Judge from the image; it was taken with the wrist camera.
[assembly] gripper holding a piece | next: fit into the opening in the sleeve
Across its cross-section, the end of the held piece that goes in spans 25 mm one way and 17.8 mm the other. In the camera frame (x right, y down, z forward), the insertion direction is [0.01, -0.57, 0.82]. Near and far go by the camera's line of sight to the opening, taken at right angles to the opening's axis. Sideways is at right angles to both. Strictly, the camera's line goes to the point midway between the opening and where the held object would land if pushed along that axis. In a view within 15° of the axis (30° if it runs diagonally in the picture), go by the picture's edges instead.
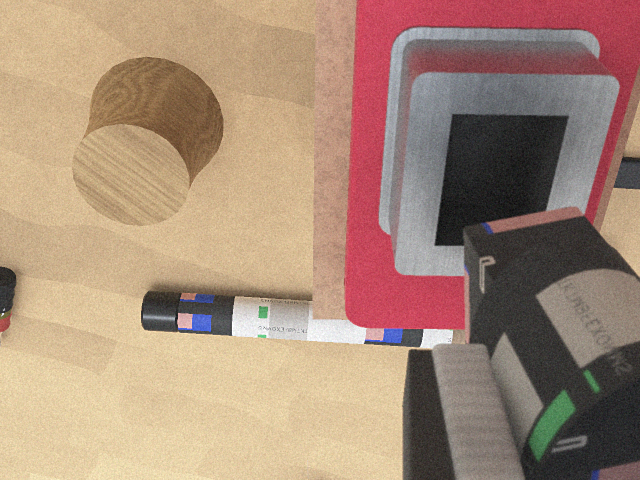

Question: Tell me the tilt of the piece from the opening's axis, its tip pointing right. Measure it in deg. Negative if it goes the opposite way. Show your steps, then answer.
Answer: Tip at (515, 275)
30 mm back along its center line: (600, 417)
If it were straight, that would be at (568, 419)
The difference has a component of 30.9 px right
At about 8.06 px/mm, that's 30.9 / 8.06 = 3.8 mm
Its rear end leans asin(3.8 / 30) = 7° that way, so its tip points left
=> -7

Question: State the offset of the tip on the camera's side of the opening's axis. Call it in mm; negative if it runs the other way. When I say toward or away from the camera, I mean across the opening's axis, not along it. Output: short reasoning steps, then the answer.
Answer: Tip at (515, 275), opening at (497, 184)
Gap along the axis ≈ 13.0 mm
Pushed straight in, it lands at (498, 231)
Its miss has a component of 44.2 px away from the camera
Scale that way ≈ 4.66 px/mm
Offset = 44.2 / 4.66 = 9.5 mm
=> -9.5

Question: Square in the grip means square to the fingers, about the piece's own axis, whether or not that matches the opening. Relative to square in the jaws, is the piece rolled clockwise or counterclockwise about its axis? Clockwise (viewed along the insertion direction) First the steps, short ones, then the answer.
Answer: Across its tip, its midline runs from (464, 285) to (564, 266)
Square in the fingers, that would run from (465, 279) to (563, 272)
So it's rolled about 9° counterclockwise
=> Counterclockwise

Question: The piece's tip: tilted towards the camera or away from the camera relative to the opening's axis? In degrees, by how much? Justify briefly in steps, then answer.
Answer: Tip at (515, 275)
30 mm back along its center line: (600, 417)
If it were straight, that would be at (568, 419)
The difference has a component of 9.7 px away from the camera
At about 5.04 px/mm, that's 9.7 / 5.04 = 1.9 mm
Its rear end leans asin(1.9 / 30) = 4° that way, so its tip points towards the camera
=> Towards, 4°

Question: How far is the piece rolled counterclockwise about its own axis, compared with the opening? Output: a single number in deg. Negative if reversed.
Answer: 9

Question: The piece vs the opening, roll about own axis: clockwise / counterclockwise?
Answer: Counterclockwise

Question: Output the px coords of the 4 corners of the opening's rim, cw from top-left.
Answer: (452, 113), (569, 115), (537, 247), (434, 245)

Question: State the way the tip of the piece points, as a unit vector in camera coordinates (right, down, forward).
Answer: [-0.14, -0.57, 0.81]

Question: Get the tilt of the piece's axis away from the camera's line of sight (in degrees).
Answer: 45°
